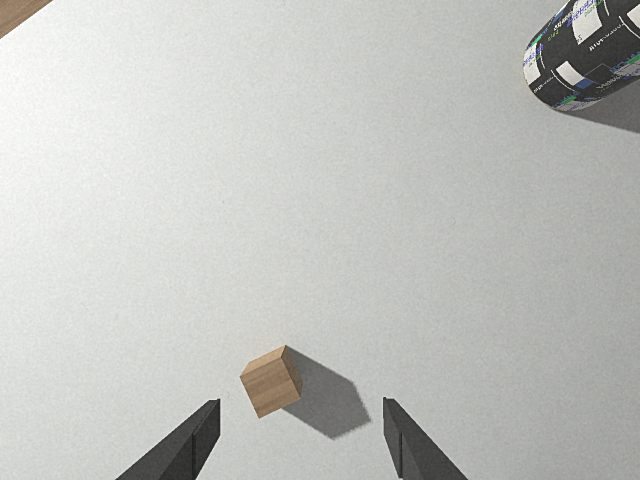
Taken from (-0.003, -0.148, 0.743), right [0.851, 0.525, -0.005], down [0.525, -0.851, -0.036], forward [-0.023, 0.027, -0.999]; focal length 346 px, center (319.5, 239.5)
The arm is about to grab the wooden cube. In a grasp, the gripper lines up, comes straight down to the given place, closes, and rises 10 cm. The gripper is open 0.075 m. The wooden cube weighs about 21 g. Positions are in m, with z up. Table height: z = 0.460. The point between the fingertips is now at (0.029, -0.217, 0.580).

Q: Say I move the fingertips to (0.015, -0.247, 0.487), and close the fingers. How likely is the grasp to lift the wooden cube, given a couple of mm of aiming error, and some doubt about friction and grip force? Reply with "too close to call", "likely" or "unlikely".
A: likely

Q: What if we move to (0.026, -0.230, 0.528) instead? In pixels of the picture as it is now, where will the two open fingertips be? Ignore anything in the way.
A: (231, 391) and (353, 390)

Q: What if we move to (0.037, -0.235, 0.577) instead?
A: (217, 453) and (376, 452)
